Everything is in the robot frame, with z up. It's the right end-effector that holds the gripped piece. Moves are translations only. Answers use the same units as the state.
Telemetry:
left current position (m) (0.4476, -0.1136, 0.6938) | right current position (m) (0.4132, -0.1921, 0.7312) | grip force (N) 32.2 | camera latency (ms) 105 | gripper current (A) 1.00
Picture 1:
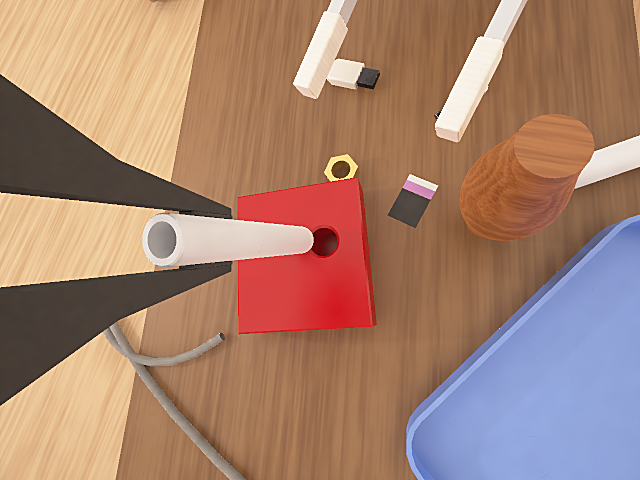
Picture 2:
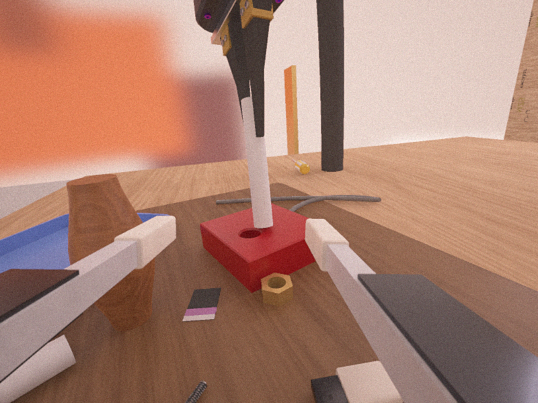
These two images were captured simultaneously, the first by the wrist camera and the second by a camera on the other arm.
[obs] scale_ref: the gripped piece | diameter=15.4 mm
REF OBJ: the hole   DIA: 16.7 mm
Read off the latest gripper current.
1.00 A
